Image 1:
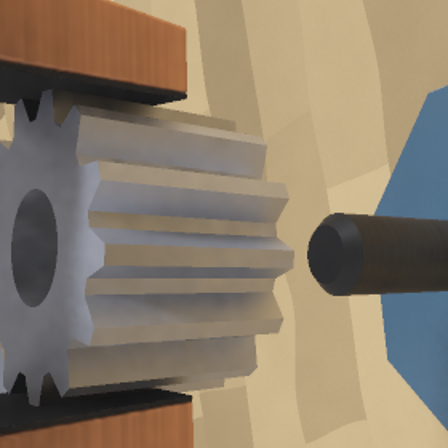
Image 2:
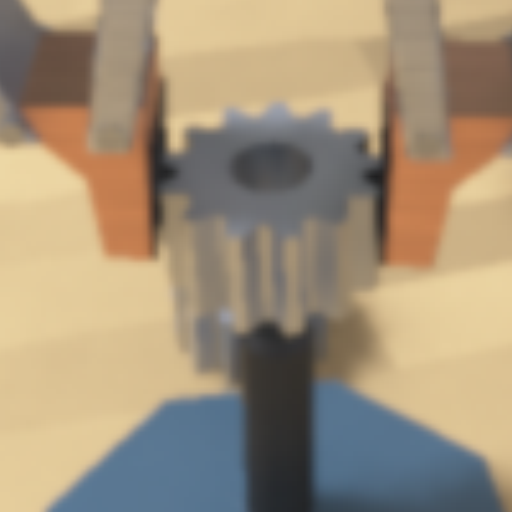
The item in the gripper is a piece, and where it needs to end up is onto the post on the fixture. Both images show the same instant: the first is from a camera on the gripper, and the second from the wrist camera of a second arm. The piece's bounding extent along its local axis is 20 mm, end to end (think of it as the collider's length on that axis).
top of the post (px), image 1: [325, 254]
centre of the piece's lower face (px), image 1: [216, 253]
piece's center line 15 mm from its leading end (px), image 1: [85, 249]
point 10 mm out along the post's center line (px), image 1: [261, 253]
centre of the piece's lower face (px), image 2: [275, 259]
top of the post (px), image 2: [276, 323]
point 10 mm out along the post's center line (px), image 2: [275, 281]
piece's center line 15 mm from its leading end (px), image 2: [272, 190]
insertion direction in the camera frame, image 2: [0.02, 0.81, 0.59]
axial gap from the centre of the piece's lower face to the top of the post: 15.7 mm
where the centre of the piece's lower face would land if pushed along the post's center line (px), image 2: [276, 327]
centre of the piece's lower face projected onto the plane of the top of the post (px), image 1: [321, 254]
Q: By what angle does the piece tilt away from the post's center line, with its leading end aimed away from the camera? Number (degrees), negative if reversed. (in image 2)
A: 0
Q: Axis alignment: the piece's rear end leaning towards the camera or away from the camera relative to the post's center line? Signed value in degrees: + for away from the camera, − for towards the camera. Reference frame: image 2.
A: 0
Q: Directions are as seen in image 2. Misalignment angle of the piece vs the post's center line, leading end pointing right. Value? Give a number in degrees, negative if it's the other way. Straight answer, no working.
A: 1
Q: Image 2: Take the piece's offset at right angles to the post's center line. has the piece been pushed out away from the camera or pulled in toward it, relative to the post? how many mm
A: pulled in toward the camera, 1.0 mm
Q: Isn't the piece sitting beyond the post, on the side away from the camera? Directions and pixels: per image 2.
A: No
